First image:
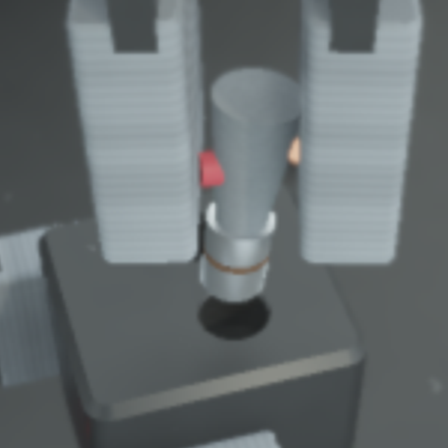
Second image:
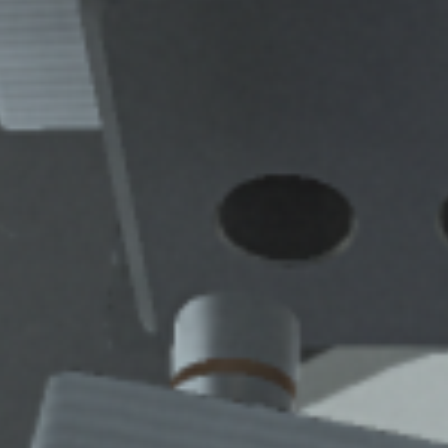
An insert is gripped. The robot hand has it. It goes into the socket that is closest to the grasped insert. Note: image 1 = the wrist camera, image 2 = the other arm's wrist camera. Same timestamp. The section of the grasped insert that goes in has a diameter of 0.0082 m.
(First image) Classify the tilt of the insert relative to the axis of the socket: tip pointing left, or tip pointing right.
Left

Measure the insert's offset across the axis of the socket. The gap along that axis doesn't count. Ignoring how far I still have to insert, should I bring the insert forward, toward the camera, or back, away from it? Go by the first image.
I should bring it back.

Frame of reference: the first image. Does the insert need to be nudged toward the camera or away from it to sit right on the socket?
Away from it

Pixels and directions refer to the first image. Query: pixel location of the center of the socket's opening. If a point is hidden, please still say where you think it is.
[233, 312]

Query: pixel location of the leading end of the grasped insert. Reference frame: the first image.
[232, 279]

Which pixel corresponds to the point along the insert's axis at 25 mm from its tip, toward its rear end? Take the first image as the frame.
[254, 127]

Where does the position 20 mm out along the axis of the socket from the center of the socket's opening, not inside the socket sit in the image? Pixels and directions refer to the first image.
[233, 204]

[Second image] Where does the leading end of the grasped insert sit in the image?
[237, 322]

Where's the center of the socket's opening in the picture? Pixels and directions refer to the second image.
[285, 222]

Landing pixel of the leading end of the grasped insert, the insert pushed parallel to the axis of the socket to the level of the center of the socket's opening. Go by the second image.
[245, 213]

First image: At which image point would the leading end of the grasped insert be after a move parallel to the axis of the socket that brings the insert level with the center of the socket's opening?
[232, 328]

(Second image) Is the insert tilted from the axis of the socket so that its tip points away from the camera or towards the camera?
Towards

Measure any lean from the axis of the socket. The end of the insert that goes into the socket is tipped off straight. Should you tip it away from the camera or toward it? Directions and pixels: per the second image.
away
